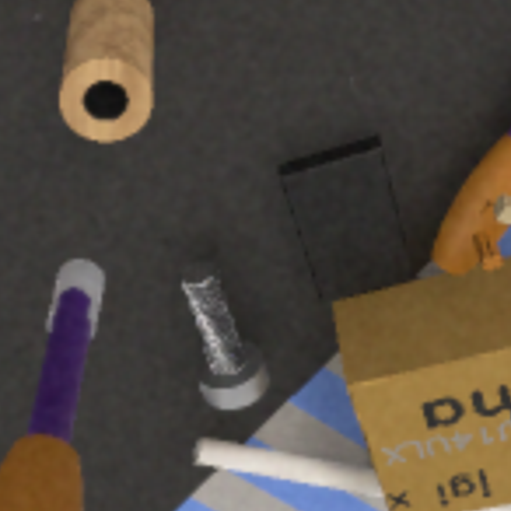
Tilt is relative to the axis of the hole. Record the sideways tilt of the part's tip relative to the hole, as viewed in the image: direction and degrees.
Right, 4.4°
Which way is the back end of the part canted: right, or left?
It's canted left.
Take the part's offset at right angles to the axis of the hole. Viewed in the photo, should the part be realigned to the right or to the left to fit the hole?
Right
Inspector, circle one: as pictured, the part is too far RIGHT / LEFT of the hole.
Left
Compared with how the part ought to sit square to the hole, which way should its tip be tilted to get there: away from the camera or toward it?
Away from the camera
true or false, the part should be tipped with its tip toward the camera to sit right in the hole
false
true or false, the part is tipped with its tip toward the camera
true
